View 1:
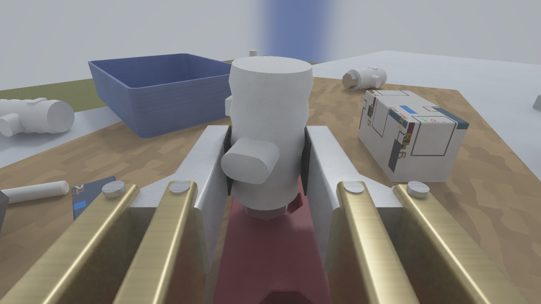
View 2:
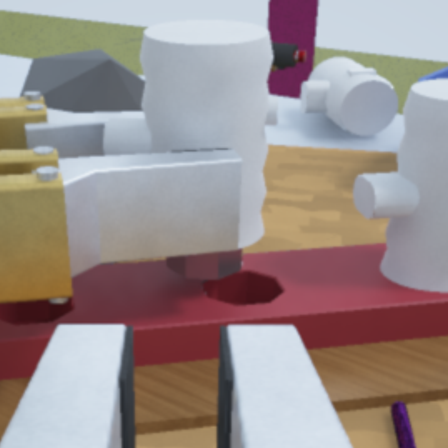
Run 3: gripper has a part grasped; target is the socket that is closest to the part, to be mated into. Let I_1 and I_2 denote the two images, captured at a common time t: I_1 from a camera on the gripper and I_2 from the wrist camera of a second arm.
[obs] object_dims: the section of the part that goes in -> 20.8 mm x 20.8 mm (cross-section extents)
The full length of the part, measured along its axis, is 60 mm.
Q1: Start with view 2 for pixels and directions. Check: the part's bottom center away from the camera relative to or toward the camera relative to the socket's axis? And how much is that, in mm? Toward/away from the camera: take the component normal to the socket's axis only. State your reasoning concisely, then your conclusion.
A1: View 2: bottom at [205, 263], socket at [242, 286]
View 1: bottom at [264, 203], socket at [279, 198]
Let g be the gap along the axis, d the offset away from view 2's camera, and s the offset to the right in view 2
s ≈ -10.7 mm
In view 2 it looks 6.2 mm out along the axis: 0.9 g + 0.43 d + 0.01 s = 6.2
In view 1 it looks -6.5 mm across the axis (right is positive): -0.98 d + 0.19 s = -6.5
Solving: g = 4.8 mm, d = 4.6 mm
=> away, 4.6 mm
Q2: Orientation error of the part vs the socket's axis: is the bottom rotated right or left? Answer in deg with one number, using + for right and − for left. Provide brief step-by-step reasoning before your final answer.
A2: Bottom at [205, 263]
50 mm back along its center line: [206, 77]
If it were straight, that would be at [208, 74]
The difference has a component of 2.1 px left
At about 4.07 px/mm, that's 2.1 / 4.07 = 0.5 mm
Its top leans asin(0.5 / 50) = 1° that way, so its bottom points right
=> 1
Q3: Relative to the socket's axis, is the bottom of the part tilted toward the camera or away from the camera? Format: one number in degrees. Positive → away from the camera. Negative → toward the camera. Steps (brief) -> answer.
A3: Bottom at [205, 263]
50 mm back along its center line: [206, 77]
If it were straight, that would be at [208, 74]
The difference has a component of 2.2 px toward the camera
At about 0.88 px/mm, that's 2.2 / 0.88 = 2.5 mm
Its top leans asin(2.5 / 50) = 3° that way, so its bottom points away from the camera
=> 3
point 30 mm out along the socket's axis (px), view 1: [281, 143]
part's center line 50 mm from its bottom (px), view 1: [270, 93]
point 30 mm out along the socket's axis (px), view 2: [247, 180]
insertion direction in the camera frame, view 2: [-0.01, 0.84, 0.55]
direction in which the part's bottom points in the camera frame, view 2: [0.01, 0.81, 0.59]
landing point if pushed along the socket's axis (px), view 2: [204, 278]
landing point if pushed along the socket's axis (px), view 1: [264, 211]
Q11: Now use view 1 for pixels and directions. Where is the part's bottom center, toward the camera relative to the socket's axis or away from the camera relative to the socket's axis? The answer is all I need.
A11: toward
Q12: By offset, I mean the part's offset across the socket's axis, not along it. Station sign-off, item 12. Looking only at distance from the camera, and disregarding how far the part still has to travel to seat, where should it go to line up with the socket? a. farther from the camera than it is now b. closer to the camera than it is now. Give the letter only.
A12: a
